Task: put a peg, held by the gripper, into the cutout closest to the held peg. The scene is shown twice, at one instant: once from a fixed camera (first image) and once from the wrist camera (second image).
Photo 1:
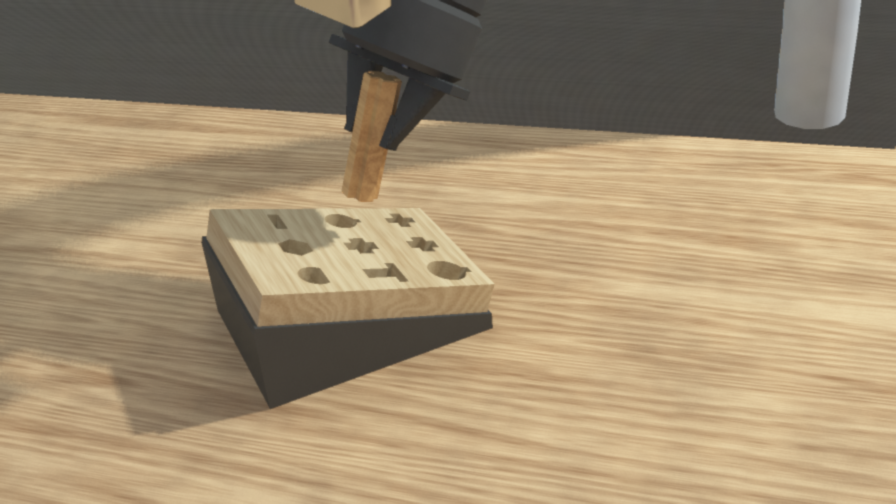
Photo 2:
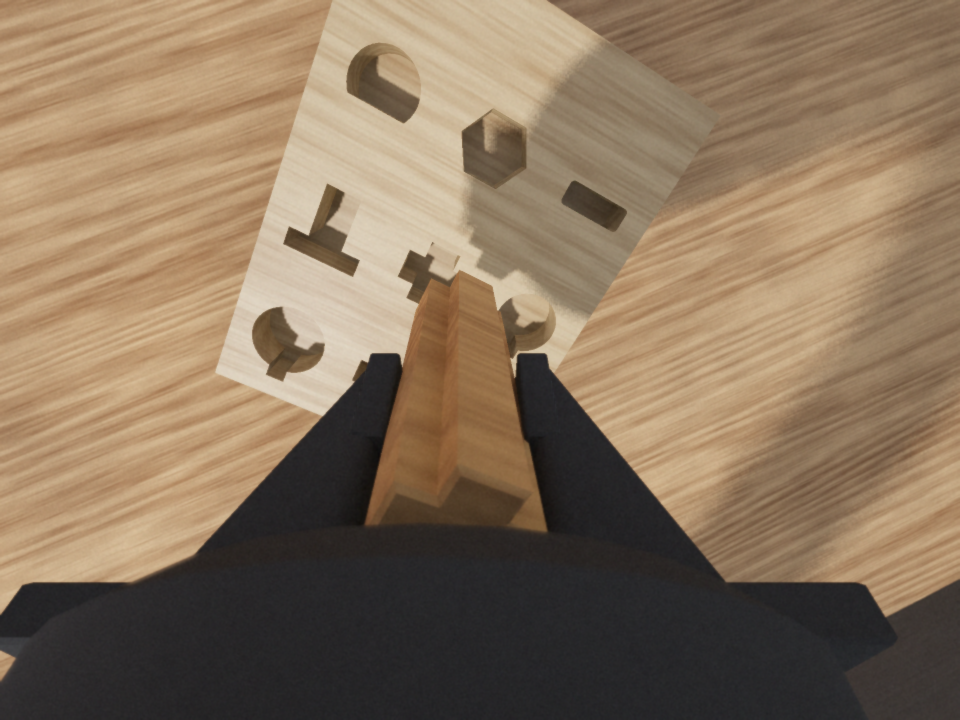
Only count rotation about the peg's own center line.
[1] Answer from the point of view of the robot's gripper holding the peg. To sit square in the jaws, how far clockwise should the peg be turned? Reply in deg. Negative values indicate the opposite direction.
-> -28
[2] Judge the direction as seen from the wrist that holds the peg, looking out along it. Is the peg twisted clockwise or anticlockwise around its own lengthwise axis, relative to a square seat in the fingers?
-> clockwise
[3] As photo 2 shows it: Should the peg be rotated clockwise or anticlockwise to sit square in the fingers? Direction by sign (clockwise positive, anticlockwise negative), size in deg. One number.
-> -28
